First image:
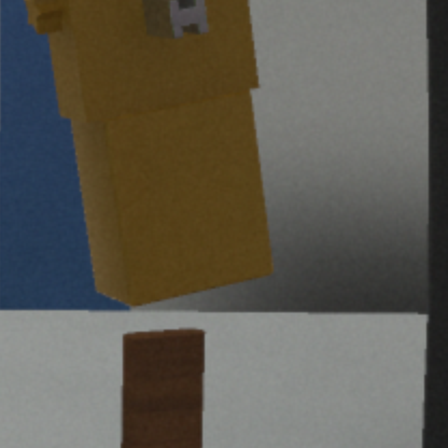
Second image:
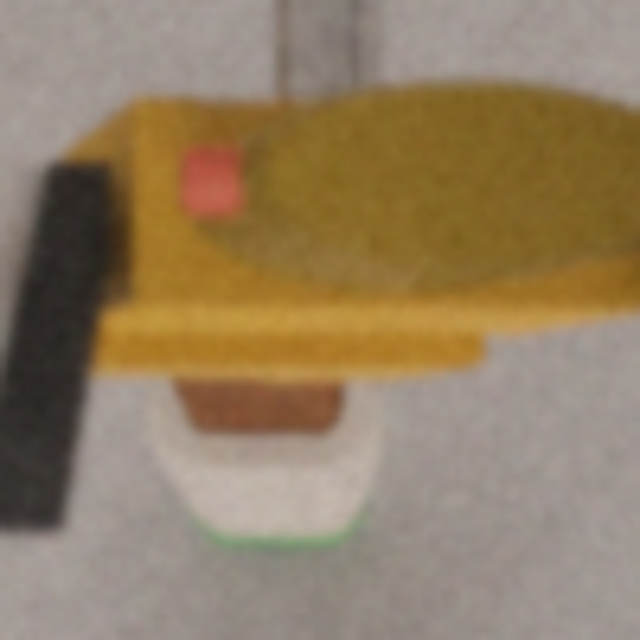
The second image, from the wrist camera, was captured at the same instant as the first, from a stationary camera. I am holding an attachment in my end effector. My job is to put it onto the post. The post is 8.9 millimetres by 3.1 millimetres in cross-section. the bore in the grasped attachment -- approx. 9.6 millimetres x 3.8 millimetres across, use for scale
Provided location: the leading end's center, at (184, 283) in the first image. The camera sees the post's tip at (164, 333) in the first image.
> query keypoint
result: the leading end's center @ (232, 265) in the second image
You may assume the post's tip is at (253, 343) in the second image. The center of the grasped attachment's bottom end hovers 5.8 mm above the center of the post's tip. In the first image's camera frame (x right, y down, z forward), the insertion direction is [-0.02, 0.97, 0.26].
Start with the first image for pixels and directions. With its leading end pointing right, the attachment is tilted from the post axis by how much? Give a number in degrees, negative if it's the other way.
9
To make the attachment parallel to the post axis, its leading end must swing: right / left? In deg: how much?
Left, 9°
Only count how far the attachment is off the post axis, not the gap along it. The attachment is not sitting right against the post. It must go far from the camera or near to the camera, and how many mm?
Far from the camera, by 2.4 mm.
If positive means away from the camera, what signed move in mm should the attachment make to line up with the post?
+2.4 mm
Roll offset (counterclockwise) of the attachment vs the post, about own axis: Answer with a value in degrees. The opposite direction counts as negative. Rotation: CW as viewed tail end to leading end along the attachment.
1
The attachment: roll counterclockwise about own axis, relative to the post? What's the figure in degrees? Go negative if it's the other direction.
1
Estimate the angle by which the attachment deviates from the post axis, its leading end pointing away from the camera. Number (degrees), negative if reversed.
1
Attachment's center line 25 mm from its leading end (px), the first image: (150, 38)
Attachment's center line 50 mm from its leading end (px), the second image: (430, 193)
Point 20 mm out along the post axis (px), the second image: (246, 303)
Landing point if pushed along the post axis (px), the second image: (235, 278)
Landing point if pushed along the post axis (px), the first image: (183, 339)
